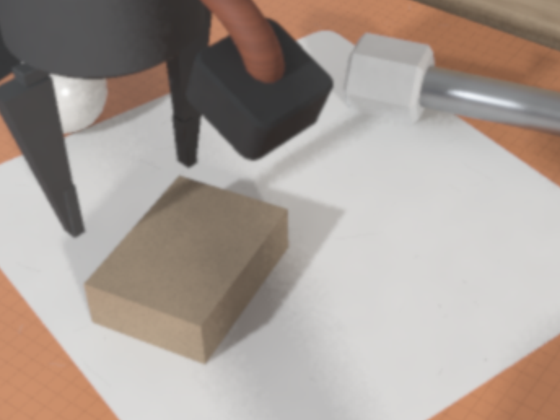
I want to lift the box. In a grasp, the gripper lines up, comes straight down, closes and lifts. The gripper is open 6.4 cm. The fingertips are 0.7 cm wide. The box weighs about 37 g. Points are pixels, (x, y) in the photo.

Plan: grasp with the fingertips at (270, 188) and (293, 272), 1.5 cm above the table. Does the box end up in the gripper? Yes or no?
No
